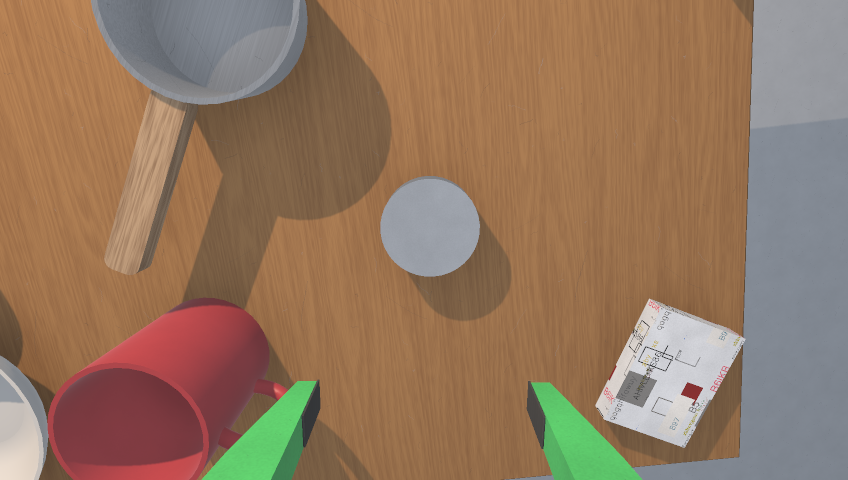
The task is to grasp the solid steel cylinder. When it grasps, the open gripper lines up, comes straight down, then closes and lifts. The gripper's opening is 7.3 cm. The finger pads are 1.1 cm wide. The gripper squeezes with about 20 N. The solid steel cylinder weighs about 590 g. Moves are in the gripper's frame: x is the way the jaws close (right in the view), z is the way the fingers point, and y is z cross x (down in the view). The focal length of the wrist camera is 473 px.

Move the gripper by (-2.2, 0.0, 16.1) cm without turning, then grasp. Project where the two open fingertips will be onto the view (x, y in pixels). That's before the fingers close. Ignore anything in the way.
(339, 269) and (446, 270)

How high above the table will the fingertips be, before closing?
1.3 cm

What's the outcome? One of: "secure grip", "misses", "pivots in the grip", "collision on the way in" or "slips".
collision on the way in

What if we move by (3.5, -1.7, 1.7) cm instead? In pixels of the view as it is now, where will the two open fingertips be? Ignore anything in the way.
(419, 330) and (612, 332)

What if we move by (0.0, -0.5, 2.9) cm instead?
(334, 345) and (513, 346)

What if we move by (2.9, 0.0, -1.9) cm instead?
(399, 425) and (632, 427)

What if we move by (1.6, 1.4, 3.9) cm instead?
(376, 376) and (542, 377)
